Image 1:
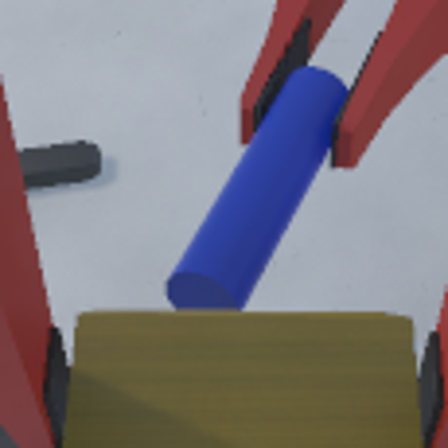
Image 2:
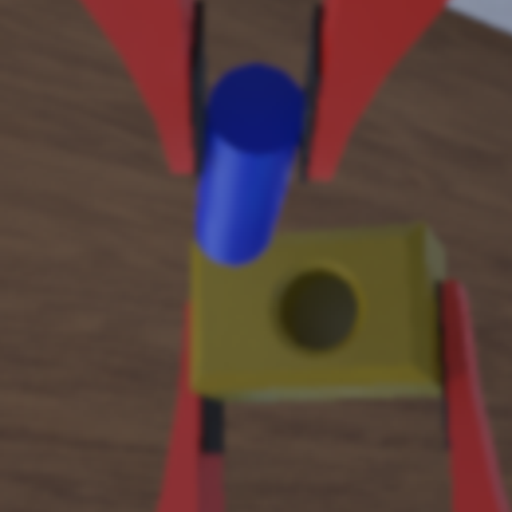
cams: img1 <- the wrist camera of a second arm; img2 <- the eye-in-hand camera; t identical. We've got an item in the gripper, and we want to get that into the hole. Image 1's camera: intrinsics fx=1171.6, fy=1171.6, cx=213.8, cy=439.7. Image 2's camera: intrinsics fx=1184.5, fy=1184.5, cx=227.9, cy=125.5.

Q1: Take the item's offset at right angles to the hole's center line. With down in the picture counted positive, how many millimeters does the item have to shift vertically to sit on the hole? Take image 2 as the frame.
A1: 8 mm
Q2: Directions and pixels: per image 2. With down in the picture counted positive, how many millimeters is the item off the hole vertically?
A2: -8 mm
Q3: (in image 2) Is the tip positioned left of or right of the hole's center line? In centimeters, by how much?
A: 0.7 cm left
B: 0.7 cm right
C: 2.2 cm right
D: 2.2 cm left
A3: A
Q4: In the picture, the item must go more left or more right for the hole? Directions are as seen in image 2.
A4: More right
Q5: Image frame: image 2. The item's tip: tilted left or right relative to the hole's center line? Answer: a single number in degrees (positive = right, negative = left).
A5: -22
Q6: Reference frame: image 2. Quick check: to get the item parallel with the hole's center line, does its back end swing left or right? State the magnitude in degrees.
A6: Left, 22 degrees
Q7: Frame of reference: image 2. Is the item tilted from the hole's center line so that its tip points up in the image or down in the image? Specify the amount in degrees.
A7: Down, 4 degrees
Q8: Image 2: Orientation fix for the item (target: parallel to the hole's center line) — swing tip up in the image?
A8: Yes
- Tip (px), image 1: x=202, y=301
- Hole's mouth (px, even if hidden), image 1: x=262, y=354
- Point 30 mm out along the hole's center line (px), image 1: x=263, y=144
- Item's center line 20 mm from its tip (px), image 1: x=265, y=189
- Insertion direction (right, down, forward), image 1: [-0.03, 0.87, -0.49]
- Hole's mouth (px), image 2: x=315, y=307
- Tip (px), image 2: x=234, y=228
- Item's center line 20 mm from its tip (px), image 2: x=244, y=175
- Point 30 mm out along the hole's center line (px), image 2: x=245, y=264
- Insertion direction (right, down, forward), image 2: [0.32, 0.30, 0.90]
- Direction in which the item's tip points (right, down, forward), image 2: [-0.05, 0.38, 0.92]
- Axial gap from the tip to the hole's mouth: 1.3 cm
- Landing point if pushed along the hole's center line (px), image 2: x=264, y=249
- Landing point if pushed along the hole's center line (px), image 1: x=198, y=395
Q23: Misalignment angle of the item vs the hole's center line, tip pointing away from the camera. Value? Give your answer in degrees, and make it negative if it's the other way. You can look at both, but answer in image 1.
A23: -4
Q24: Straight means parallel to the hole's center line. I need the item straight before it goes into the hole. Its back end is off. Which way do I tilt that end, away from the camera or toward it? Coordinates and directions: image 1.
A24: Toward the camera.
